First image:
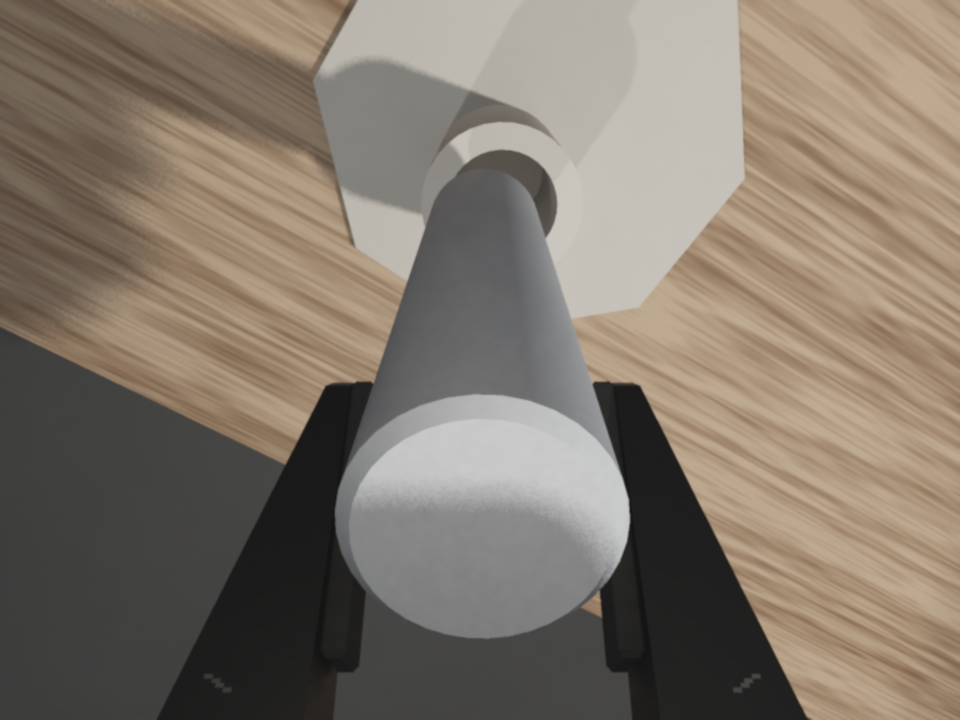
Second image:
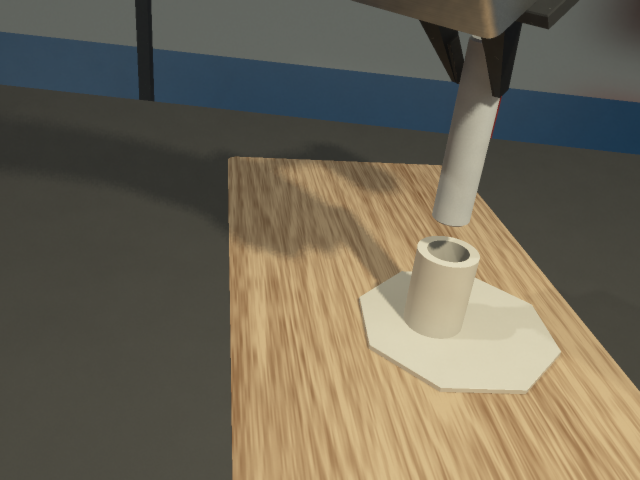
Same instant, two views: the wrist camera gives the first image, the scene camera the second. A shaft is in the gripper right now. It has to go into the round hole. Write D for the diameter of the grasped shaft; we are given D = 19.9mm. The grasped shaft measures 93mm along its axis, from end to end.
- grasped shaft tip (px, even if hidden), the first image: (483, 222)
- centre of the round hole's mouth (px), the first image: (502, 206)

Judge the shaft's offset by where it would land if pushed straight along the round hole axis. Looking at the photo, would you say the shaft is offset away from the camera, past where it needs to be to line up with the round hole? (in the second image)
Yes

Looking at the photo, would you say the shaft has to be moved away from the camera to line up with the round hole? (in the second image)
No
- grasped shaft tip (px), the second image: (450, 219)
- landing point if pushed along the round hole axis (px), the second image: (443, 247)
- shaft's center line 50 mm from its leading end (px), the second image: (470, 128)
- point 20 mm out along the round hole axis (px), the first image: (504, 228)
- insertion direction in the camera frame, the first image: [0.00, -0.39, 0.92]
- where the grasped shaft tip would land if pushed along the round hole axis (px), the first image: (483, 203)
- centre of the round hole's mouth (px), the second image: (448, 251)

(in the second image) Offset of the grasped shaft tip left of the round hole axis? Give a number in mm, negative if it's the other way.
2.8
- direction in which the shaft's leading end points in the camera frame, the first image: [0.00, -0.39, 0.92]
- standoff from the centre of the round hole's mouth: 17.6 mm
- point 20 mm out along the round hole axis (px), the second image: (456, 218)
